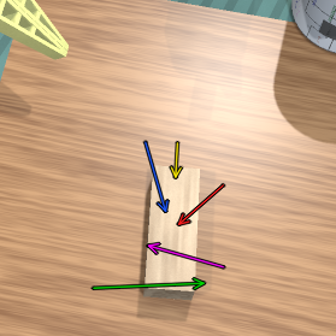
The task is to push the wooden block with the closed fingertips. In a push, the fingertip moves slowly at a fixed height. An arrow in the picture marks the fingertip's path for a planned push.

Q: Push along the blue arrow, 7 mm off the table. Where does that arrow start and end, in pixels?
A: From (145, 142) to (165, 211)

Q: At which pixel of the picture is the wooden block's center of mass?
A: (172, 231)

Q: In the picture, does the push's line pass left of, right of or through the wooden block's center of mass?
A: Through it

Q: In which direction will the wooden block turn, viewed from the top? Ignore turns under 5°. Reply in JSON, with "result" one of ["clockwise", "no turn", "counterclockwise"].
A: {"result": "no turn"}
